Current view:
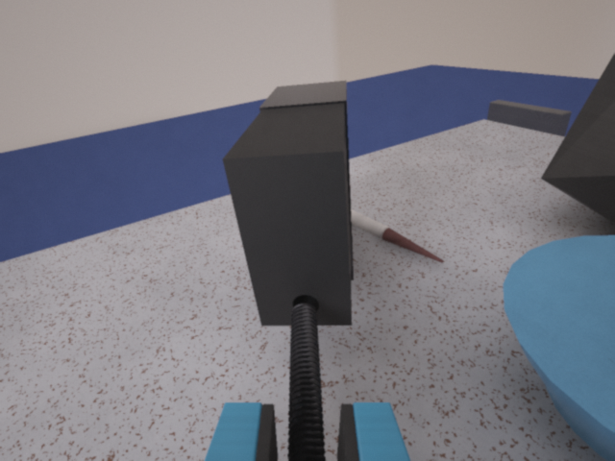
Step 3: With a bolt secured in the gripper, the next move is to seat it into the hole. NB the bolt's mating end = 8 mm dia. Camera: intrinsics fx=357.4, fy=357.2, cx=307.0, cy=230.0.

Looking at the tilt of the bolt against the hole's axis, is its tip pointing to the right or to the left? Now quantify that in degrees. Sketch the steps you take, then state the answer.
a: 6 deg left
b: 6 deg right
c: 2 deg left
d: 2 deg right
Tip at (303,312)
30 mm back along its center line: (305,404)
If it were straight, that would be at (291,405)
The difference has a component of 14.0 px to the right
At about 4.31 px/mm, that's 14.0 / 4.31 = 3.2 mm
Its tail end leans asin(3.2 / 30) = 6° that way, so its tip points to the left
=> a
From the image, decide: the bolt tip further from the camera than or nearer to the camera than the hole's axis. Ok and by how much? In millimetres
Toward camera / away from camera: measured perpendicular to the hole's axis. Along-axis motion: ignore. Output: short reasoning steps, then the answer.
Tip at (303,312), hole at (305,304)
Gap along the axis ≈ 4.2 mm
Pushed straight in, it lands at (305,302)
Its miss has a component of 2.3 px nearer to the camera
Scale that way ≈ 2.34 px/mm
Offset = 2.3 / 2.34 = 1.0 mm
=> nearer, 1.0 mm
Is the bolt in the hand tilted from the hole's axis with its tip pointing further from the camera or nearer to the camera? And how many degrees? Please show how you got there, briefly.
If it were straight, the bolt would be seen about 45° from end-on
It's seen about 44° from end-on
Its tail end leans 45 - 44 = 1° nearer to the camera, so its tip points further from the camera
=> further, 1 deg
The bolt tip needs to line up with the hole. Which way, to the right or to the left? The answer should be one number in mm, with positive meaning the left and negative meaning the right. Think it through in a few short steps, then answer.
Tip at (303,312), hole at (305,304)
Gap along the axis ≈ 4.2 mm
Pushed straight in, it lands at (305,302)
Its miss has a component of 0.9 px to the left
Scale that way ≈ 3.19 px/mm
Offset = 0.9 / 3.19 = 0.3 mm
=> -0.3
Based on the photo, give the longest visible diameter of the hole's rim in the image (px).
27 px
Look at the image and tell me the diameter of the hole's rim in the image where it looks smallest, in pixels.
20 px
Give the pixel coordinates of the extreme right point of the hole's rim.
(319,306)
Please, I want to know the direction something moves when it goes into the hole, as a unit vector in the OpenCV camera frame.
[0.09, -0.53, 0.84]
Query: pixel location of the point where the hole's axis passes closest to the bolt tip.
(304,314)
